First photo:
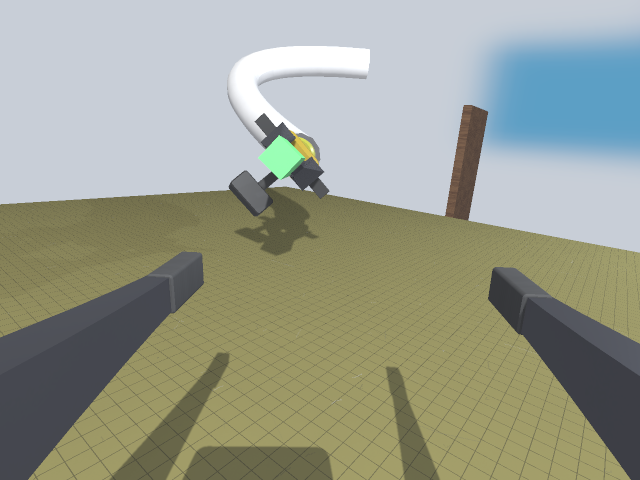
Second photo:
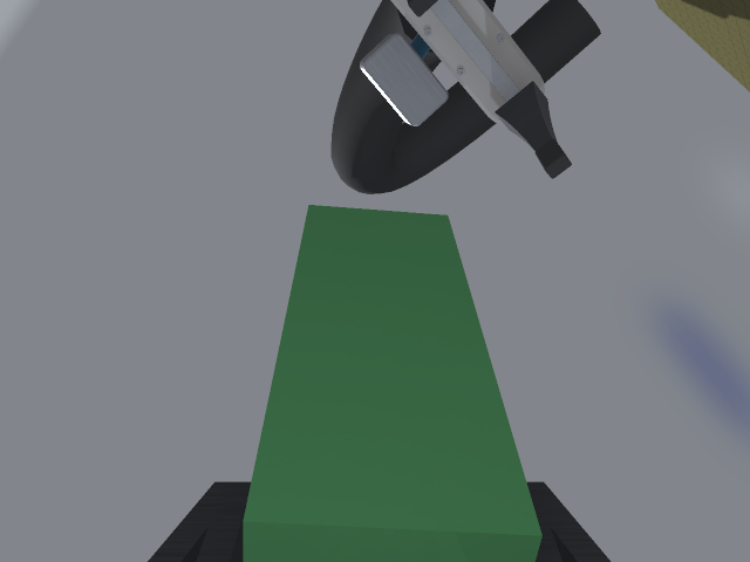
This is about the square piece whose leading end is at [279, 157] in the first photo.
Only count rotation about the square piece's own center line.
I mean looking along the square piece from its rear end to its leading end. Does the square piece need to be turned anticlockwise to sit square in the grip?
Yes
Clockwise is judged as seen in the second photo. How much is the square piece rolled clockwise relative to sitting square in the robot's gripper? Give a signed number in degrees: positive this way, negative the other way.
+5.1
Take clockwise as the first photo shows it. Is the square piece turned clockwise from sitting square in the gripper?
No
